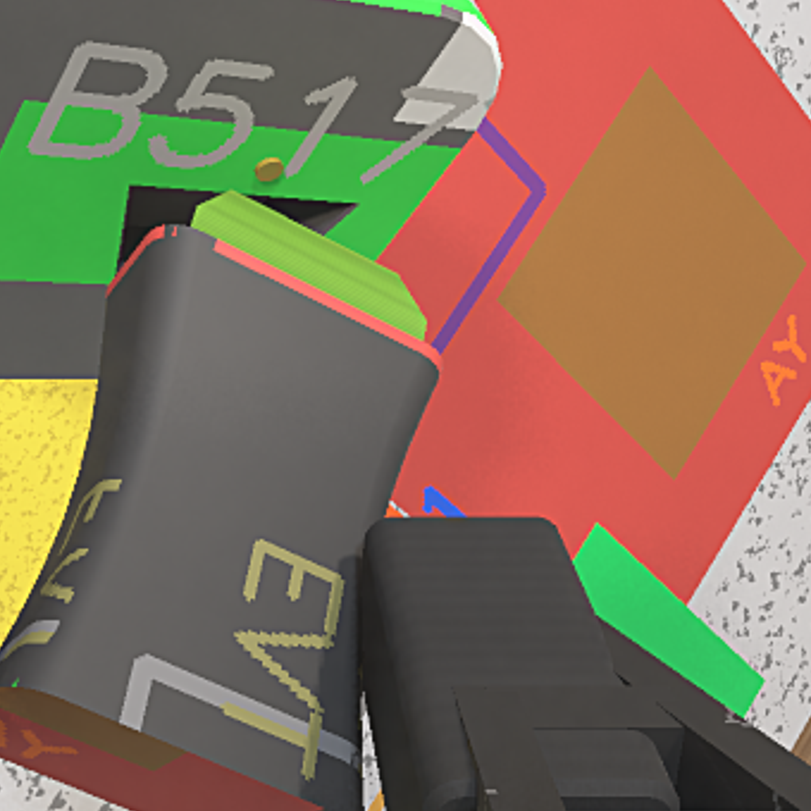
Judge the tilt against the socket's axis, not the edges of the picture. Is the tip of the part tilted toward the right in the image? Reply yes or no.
yes
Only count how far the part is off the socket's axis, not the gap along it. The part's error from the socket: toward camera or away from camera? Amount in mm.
Toward camera, 5.3 mm.
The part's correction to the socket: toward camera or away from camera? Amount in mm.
Away from camera, 5.3 mm.
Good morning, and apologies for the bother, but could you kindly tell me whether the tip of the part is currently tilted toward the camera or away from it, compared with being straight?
Away
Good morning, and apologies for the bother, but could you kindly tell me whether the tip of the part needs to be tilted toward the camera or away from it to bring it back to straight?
Toward
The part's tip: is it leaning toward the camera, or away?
away
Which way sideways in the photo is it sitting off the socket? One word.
right
